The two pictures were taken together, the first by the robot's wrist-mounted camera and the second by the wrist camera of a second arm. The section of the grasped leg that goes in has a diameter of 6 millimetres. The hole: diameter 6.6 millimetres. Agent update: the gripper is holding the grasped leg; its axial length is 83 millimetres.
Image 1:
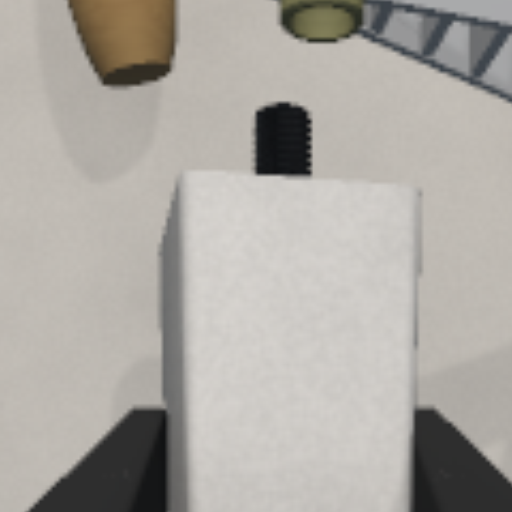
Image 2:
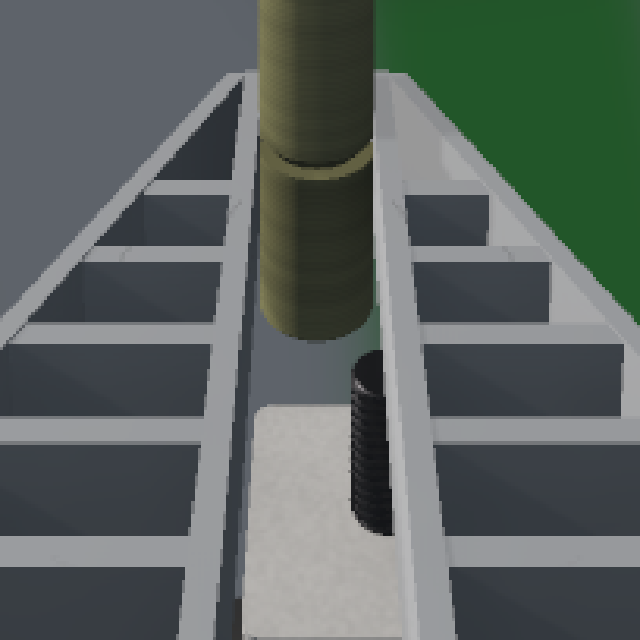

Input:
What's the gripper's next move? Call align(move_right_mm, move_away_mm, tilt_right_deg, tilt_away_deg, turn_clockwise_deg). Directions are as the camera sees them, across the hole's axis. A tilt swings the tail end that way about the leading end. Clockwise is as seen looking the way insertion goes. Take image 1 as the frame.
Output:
align(4.2, -5.1, 0, 0, 0)
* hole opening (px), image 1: [322, 23]
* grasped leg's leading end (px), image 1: [282, 115]
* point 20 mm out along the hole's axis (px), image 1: [325, 200]
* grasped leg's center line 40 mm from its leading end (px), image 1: [283, 498]
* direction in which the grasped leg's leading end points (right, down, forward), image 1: [-0.01, -0.92, 0.39]
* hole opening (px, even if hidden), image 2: [316, 306]
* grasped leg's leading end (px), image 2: [386, 371]
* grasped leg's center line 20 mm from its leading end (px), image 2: [385, 591]
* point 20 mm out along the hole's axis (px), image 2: [316, 536]
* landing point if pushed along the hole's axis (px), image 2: [387, 280]
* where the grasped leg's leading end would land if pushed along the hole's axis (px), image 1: [282, 48]
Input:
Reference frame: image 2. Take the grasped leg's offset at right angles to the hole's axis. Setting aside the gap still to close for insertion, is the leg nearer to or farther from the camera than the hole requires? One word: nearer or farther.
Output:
farther
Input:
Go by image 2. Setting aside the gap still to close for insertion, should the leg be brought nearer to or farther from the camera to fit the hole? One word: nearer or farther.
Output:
nearer
